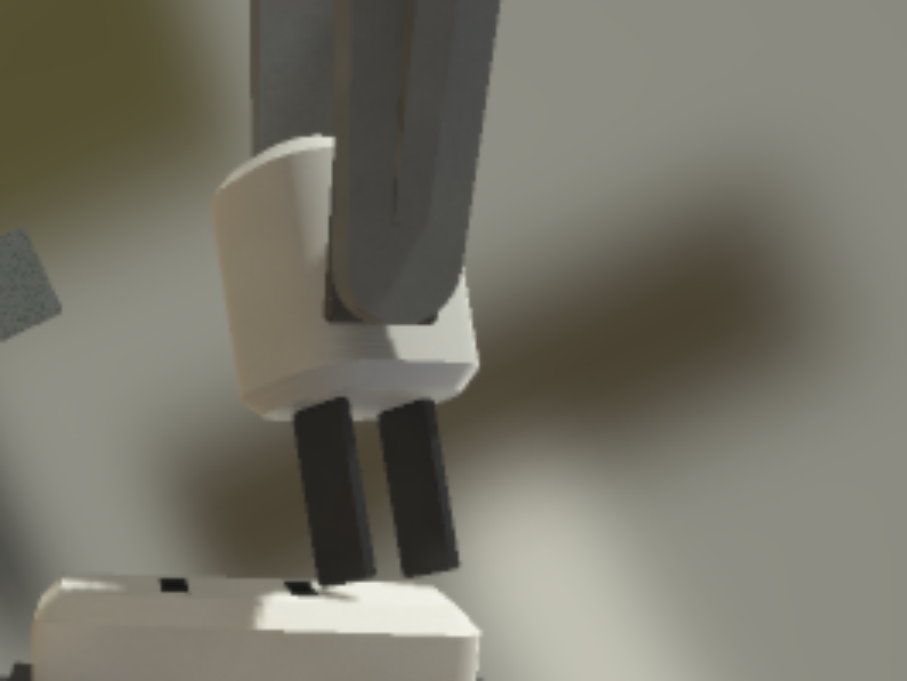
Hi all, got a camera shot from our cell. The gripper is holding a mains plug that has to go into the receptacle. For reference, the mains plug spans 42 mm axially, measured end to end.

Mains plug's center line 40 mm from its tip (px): (329, 191)

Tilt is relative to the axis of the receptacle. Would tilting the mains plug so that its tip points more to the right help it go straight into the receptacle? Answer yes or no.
no

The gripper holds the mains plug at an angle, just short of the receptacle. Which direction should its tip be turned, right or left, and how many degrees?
Left, 12 degrees

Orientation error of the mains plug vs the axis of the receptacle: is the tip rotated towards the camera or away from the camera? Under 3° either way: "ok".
Towards

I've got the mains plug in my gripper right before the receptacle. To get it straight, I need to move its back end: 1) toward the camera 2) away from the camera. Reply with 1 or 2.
1
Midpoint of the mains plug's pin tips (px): (390, 578)

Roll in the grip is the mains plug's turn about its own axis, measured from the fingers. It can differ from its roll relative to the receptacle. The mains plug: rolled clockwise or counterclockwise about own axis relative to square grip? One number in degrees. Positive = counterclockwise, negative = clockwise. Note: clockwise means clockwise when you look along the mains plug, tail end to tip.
33
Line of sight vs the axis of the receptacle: 79°
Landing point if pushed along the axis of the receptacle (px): (389, 589)
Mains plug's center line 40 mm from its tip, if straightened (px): (424, 157)
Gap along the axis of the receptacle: 1.1 mm

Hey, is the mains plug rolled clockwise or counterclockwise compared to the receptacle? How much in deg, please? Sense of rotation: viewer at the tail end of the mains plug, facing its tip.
Counterclockwise, 39°
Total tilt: 18°
